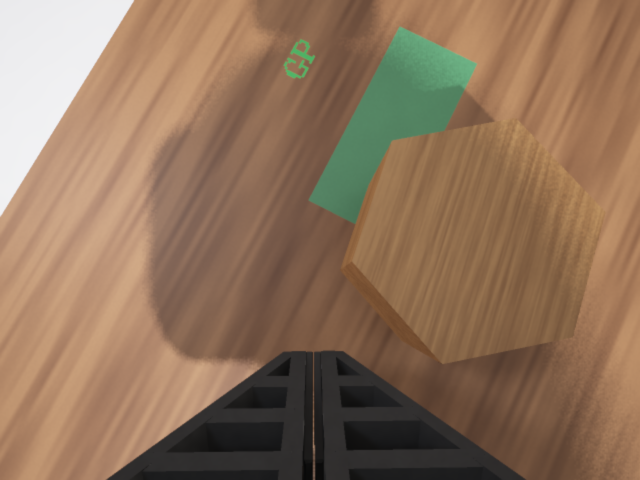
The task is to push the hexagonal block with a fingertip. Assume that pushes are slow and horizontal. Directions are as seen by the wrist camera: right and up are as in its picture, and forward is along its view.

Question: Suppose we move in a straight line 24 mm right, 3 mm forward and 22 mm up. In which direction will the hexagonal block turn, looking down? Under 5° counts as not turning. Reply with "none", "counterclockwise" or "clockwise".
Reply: none

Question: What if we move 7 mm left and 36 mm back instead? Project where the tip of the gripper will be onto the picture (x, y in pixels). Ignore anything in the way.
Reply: (254, 469)

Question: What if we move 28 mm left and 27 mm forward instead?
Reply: (216, 346)
